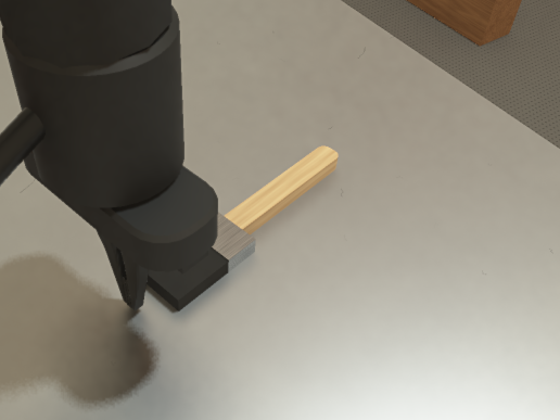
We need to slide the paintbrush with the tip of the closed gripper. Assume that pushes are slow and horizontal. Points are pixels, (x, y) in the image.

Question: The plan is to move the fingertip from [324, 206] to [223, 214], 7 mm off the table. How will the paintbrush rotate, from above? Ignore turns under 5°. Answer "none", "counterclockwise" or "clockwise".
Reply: counterclockwise
